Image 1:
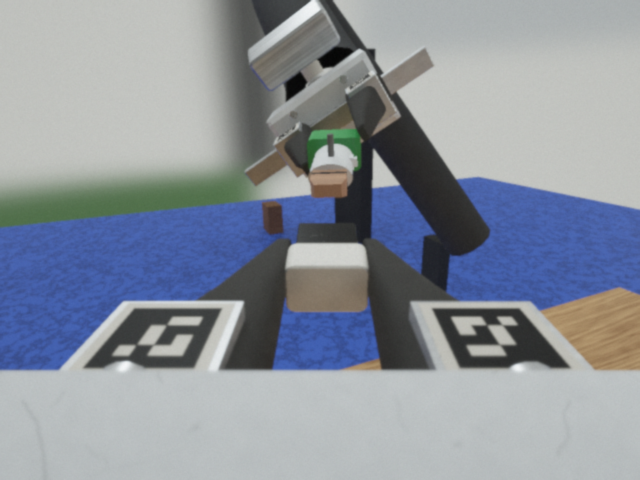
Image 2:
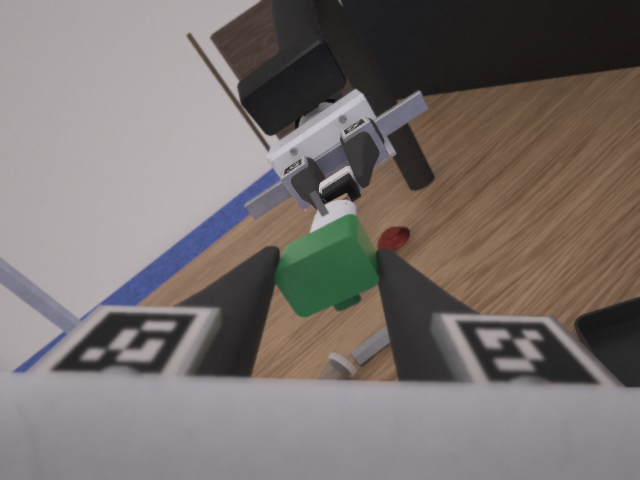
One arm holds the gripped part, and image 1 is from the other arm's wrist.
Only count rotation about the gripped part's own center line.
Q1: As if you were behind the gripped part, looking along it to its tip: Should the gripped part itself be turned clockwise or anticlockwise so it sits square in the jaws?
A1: Clockwise
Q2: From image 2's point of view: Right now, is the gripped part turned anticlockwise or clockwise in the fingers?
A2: Anticlockwise
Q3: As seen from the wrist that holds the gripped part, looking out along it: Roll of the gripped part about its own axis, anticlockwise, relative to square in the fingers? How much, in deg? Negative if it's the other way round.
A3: 31
